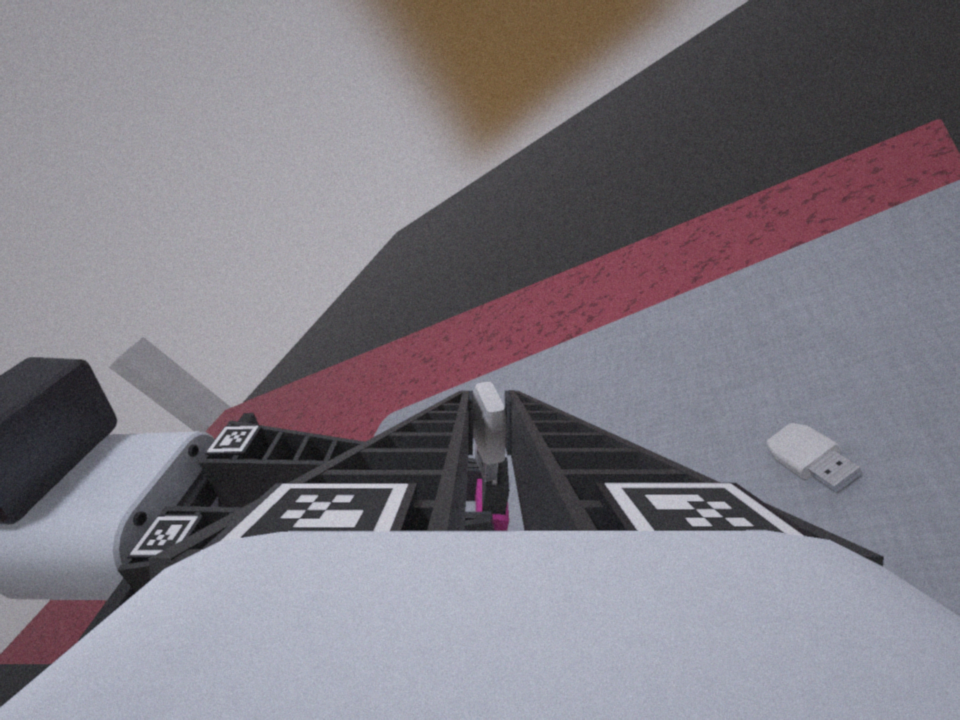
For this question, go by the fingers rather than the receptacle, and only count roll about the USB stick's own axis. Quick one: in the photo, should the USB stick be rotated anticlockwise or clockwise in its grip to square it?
It should be rotated clockwise in its grip.
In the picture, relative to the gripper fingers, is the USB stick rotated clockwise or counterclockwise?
It's rotated counterclockwise.
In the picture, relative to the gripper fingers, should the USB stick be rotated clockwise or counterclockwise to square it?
It should be rotated clockwise.
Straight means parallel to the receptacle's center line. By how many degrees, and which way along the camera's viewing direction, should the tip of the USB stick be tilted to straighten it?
3.1° toward the camera
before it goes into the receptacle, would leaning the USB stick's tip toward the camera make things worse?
no
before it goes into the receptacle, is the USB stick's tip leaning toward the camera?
no
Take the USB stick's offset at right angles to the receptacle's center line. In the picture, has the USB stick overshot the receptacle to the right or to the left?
It has overshot to the left.
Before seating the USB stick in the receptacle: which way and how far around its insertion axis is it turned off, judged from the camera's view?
counterclockwise 16.6°
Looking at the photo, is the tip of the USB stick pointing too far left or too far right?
It's pointing too far right.
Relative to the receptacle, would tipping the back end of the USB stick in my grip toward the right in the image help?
Yes
